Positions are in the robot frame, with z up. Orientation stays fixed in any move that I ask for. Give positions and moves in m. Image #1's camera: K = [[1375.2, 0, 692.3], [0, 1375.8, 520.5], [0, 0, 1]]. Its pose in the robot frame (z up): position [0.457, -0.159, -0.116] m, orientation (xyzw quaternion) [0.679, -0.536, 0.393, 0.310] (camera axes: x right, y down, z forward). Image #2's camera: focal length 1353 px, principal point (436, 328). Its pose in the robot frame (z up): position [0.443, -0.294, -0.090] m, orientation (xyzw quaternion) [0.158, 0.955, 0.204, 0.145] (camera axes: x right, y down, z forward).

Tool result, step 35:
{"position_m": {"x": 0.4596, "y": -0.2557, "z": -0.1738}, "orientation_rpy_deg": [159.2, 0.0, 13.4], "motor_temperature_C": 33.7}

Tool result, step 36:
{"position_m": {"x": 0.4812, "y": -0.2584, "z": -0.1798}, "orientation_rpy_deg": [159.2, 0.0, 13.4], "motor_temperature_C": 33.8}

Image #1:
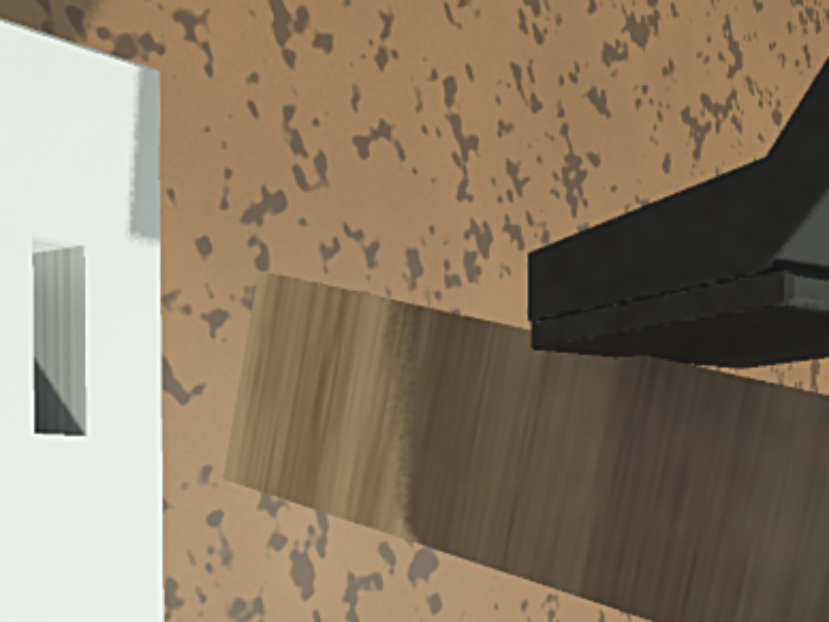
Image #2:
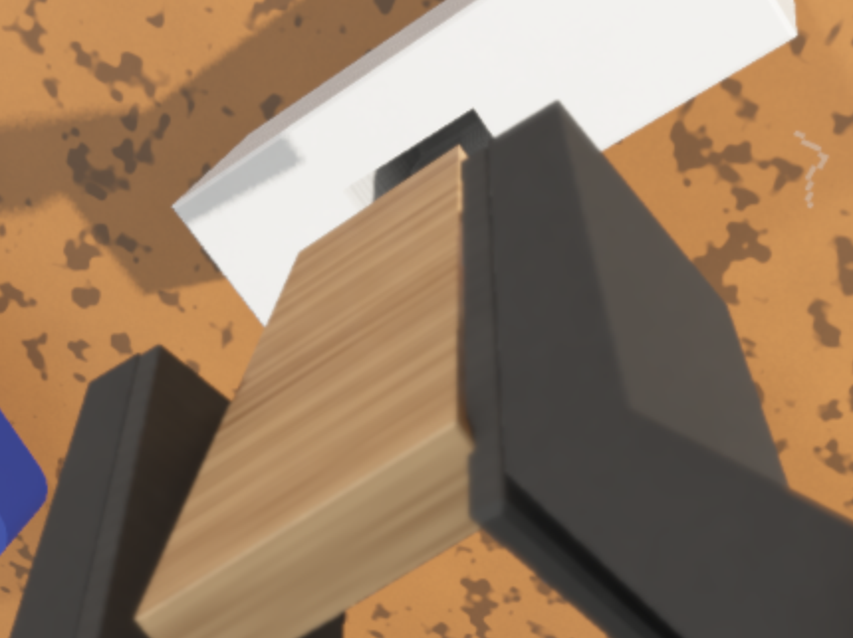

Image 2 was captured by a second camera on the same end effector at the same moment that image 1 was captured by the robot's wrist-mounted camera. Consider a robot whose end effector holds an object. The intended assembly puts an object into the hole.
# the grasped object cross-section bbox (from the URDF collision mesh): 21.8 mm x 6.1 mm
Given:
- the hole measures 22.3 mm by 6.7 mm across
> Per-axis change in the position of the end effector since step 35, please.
{"x": 0.0216, "y": -0.0027, "z": -0.0060}
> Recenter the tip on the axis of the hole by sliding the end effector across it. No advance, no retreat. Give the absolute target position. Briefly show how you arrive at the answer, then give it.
Now at {"x": 0.4812, "y": -0.2584, "z": -0.1798}
Move by {"x": 0.0054, "y": 0.0032, "z": 0.0000}
x: 0.4812 + 0.0054 = 0.4866
y: -0.2584 + 0.0032 = -0.2552
z: -0.1798 + 0.0000 = -0.1798
=> {"x": 0.4866, "y": -0.2552, "z": -0.1798}
